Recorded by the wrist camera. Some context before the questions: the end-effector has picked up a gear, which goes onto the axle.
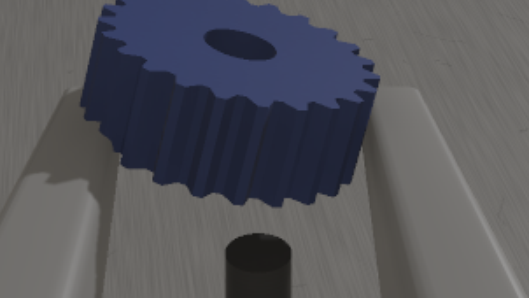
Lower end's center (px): (217,135)
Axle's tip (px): (258,252)
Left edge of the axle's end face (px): (224,252)
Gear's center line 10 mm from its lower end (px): (238,50)
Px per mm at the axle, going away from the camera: 5.6
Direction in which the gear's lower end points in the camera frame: [-0.22, 0.93, 0.28]
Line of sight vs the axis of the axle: 55 deg
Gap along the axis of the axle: 9.4 mm
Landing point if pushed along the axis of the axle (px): (218,210)
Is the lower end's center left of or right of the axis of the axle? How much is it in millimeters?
Left, 4.2 mm
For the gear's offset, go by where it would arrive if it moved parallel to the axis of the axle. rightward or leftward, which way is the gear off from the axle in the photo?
leftward
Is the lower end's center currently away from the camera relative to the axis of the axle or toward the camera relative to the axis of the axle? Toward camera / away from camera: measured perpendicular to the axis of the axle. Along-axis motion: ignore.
Away
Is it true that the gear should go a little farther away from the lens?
No
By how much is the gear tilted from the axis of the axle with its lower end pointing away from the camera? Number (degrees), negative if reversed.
-6
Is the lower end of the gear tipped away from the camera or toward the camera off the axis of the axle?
Toward
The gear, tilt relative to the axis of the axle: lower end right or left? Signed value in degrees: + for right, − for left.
-13
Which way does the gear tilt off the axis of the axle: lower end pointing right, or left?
Left
